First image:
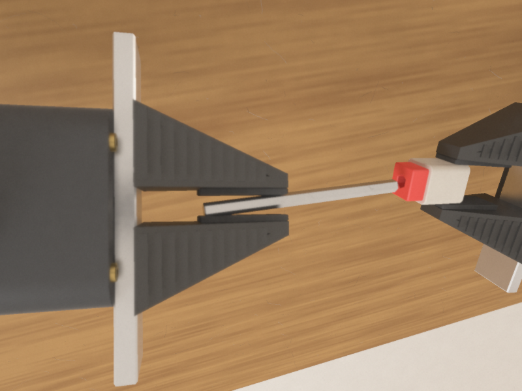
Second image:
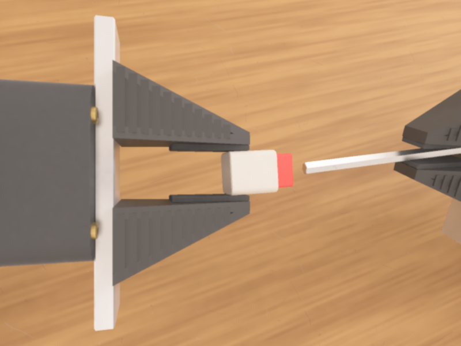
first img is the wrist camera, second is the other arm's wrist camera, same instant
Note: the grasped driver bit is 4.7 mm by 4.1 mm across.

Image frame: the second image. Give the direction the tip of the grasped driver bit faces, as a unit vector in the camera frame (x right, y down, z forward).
[-0.98, 0.12, -0.18]
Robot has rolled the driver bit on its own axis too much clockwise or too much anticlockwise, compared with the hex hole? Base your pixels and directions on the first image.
anticlockwise
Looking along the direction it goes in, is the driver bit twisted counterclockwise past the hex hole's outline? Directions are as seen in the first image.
Yes.
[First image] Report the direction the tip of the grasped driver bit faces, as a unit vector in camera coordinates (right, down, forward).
[0.94, -0.12, 0.31]
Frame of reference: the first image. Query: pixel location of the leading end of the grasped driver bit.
(394, 185)
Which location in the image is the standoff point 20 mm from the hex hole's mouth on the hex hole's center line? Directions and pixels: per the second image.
(333, 167)
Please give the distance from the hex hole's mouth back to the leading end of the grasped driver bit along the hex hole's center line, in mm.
5.4 mm
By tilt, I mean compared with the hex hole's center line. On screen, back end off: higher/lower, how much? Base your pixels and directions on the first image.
Lower, 5°
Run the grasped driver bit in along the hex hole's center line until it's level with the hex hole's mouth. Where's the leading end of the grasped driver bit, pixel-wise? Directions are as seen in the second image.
(291, 169)
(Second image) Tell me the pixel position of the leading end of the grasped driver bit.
(304, 168)
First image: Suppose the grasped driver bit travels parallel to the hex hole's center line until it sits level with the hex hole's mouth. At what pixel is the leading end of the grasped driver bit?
(407, 185)
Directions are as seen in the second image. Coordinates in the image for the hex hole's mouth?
(286, 170)
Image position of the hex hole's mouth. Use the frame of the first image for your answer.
(400, 181)
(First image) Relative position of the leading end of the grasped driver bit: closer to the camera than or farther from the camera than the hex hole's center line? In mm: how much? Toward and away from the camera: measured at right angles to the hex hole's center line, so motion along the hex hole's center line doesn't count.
Closer, 3.7 mm
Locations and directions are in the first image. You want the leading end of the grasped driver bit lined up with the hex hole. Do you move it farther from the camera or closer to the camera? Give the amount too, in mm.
Farther, 3.7 mm
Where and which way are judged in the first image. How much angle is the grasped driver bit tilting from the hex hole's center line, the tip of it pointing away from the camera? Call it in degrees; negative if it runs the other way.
3
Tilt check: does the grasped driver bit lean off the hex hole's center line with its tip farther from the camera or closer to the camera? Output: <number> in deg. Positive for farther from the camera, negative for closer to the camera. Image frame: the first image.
3
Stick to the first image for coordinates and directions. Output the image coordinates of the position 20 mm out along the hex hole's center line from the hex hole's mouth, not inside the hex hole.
(353, 182)
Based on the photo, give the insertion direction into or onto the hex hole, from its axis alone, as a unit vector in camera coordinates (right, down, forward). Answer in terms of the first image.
[0.96, -0.03, 0.27]
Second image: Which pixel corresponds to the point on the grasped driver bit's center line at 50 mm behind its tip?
(420, 153)
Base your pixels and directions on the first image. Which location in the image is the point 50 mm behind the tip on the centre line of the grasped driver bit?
(265, 202)
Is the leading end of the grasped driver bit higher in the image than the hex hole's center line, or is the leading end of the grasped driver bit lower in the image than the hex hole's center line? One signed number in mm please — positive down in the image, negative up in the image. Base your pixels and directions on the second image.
-0.1
